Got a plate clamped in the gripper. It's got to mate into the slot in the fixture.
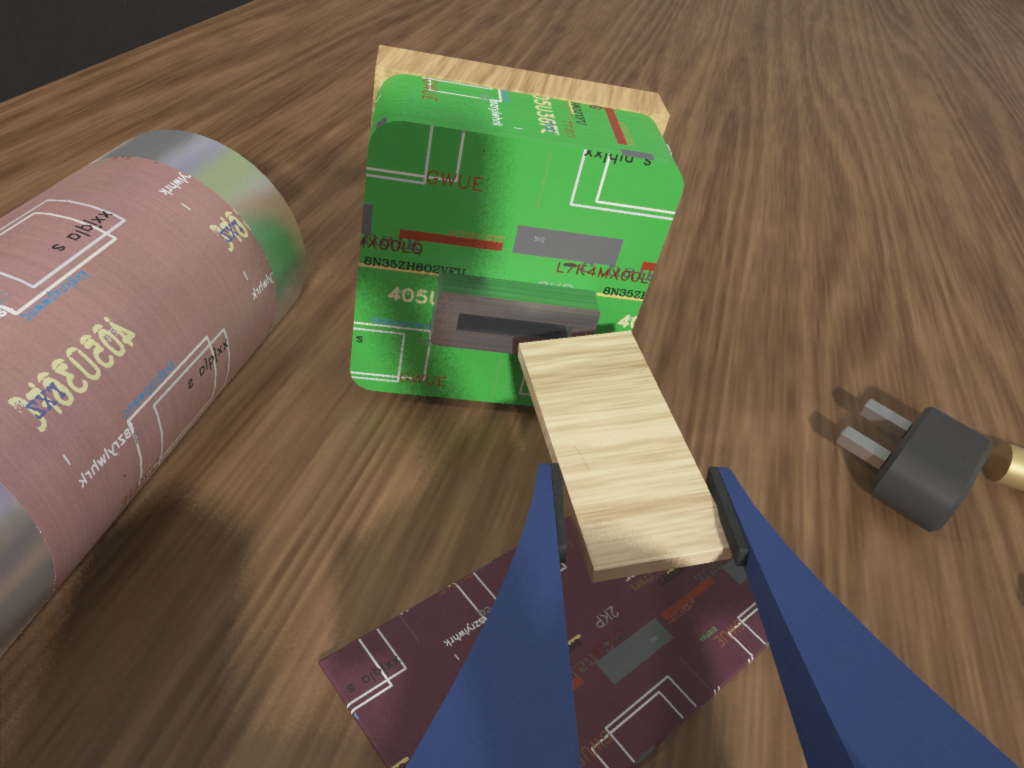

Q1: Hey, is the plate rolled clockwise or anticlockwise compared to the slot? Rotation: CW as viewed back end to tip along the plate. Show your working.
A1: Across its tip, its midline runs from [518, 349] to [629, 336]
Matched to the slot, that would run from [519, 342] to [627, 343]
So it's rolled about 9° anticlockwise
So: Anticlockwise

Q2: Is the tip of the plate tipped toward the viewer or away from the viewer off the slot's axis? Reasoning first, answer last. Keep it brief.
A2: If it were straight, the plate would be seen about 40° from end-on
It's seen about 45° from end-on
Its back end leans 45 - 40 = 5° away from the viewer, so its tip points toward the viewer
So: Toward

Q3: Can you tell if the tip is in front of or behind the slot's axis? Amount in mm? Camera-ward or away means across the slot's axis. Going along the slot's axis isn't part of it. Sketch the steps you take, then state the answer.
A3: Tip at [574, 343], slot at [515, 328]
Gap along the axis ≈ 7.1 mm
Pushed straight in, it lands at [571, 326]
Its miss has a component of 7.8 px away from the viewer
Scale that way ≈ 2.84 px/mm
Offset = 7.8 / 2.84 = 2.7 mm
So: Behind, 2.7 mm
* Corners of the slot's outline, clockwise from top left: [459, 313], [573, 326], [568, 342], [456, 329]
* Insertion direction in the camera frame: [-0.07, -0.65, 0.75]
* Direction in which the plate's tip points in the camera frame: [-0.21, -0.69, 0.70]
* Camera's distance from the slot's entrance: 21.8 cm
